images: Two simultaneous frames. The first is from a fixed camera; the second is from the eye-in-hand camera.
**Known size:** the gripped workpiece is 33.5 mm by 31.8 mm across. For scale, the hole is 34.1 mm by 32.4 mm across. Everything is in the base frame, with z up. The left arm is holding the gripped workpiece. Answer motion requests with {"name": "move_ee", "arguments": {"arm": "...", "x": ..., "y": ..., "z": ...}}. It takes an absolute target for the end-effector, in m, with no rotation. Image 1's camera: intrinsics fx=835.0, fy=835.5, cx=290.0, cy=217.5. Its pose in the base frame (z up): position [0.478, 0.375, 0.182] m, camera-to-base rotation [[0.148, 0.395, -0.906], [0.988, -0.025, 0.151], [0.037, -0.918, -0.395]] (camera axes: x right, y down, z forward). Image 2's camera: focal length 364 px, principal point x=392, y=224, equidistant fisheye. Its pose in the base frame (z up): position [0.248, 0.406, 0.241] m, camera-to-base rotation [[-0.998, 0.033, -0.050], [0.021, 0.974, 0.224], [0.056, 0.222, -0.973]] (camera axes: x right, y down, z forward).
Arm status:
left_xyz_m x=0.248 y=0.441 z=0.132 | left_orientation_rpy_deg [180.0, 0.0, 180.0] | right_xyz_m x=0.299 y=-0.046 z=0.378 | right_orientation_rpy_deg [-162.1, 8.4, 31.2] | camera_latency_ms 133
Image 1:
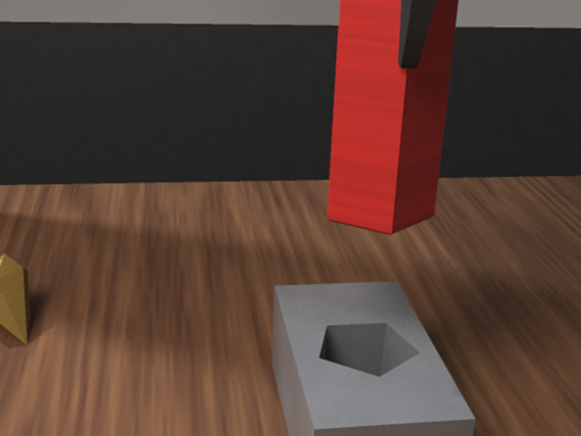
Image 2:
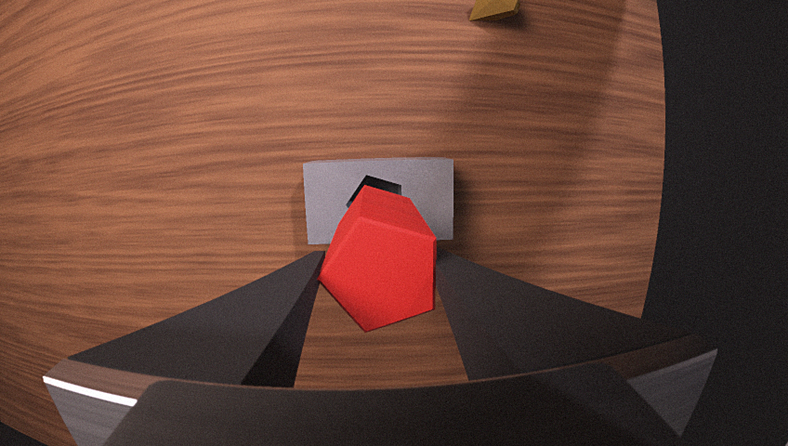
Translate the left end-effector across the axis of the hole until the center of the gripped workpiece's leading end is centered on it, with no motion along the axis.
{"name": "move_ee", "arguments": {"arm": "left", "x": 0.248, "y": 0.441, "z": 0.132}}
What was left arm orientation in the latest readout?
[180.0, 0.0, 180.0]
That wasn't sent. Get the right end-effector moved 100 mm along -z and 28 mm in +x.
{"name": "move_ee", "arguments": {"arm": "right", "x": 0.327, "y": -0.046, "z": 0.278}}
